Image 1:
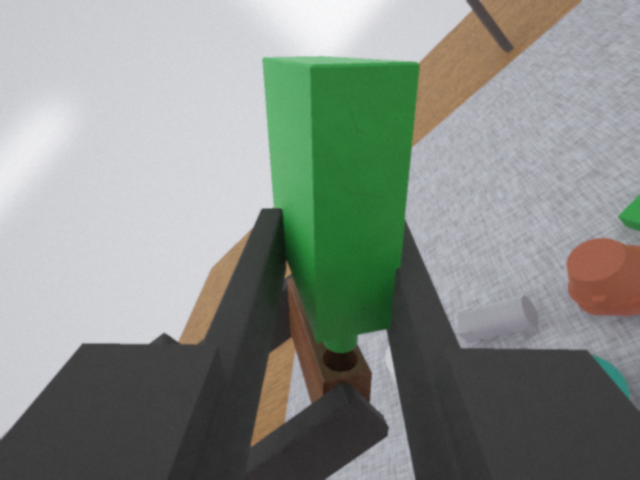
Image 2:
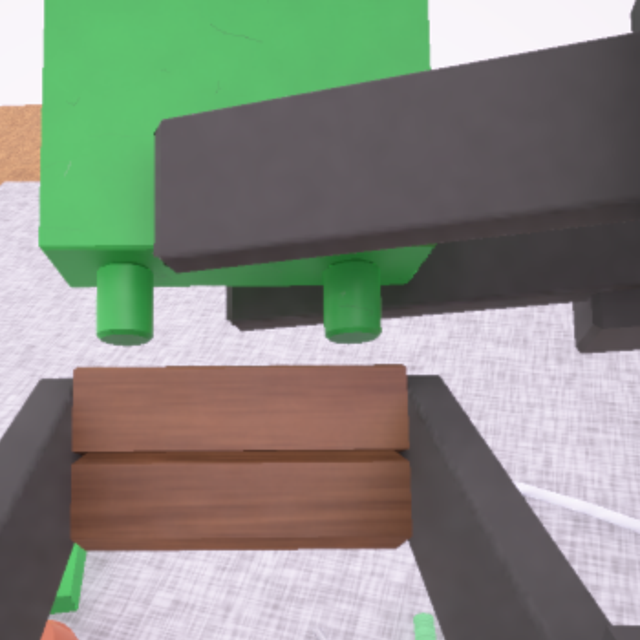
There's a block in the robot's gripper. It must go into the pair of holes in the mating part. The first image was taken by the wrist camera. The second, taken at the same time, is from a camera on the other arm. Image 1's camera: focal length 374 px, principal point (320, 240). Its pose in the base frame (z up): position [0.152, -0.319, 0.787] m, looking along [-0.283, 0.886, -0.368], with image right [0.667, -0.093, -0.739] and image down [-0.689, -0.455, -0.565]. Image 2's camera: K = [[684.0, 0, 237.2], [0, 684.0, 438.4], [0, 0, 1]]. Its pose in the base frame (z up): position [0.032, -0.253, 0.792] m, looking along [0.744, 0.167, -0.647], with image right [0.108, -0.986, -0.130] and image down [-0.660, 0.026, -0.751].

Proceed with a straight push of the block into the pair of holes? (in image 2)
Yes. It's lined up and straight, so slide it straight in.
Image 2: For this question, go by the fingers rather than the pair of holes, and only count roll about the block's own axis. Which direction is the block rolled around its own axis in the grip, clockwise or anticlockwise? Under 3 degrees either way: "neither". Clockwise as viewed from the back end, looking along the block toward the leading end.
Anticlockwise
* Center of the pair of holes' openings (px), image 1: (322, 316)
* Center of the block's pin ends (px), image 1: (322, 301)
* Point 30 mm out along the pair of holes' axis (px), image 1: (322, 215)
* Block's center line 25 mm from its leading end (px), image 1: (321, 216)
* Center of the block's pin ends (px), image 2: (238, 339)
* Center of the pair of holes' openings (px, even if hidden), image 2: (239, 373)
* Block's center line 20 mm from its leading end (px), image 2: (237, 202)
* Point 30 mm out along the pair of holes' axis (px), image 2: (238, 168)
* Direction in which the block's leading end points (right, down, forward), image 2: [0.01, 0.99, -0.10]
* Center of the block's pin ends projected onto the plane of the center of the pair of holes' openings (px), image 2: (239, 373)
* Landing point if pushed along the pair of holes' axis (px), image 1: (322, 316)
